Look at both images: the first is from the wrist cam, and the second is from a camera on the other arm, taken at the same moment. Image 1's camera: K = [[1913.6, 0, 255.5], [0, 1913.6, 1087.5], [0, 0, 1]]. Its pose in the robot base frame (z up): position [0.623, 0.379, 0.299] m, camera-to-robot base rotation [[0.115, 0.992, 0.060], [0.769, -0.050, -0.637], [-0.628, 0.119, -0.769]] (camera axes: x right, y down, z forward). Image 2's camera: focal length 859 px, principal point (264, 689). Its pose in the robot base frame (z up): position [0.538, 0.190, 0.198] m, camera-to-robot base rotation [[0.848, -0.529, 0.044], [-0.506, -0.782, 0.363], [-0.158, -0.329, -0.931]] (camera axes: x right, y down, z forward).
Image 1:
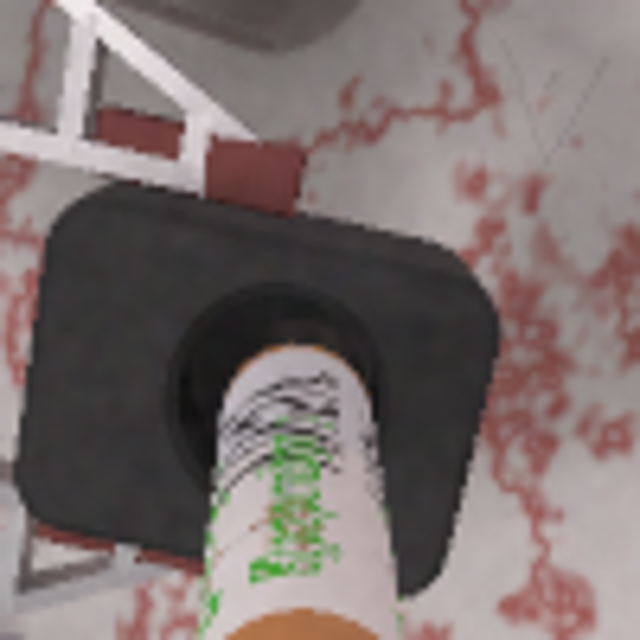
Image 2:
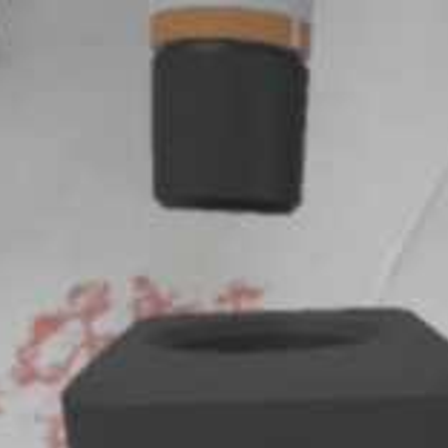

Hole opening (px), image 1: (276, 404)
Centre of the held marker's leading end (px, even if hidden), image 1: (296, 391)
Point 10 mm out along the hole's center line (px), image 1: (275, 419)
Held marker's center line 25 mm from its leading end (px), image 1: (297, 455)
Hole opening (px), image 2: (263, 333)
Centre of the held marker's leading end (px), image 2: (227, 211)
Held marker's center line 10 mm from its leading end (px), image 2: (230, 89)
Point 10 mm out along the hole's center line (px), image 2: (260, 223)
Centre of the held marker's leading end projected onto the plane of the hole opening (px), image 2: (232, 332)
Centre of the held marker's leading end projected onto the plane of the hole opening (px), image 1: (297, 376)

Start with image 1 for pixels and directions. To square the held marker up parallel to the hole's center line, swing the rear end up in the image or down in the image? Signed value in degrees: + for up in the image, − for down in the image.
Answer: +4.7

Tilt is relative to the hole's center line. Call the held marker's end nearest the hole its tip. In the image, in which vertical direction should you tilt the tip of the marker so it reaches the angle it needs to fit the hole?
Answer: Down

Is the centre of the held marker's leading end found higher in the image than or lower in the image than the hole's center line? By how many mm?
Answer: 2.9 mm higher

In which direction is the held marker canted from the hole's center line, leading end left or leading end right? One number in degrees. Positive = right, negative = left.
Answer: -0.8

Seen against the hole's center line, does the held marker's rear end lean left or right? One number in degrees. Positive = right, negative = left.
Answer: +0.8

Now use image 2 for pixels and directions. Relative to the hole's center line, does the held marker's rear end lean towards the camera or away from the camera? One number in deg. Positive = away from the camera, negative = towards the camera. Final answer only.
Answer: +1.6
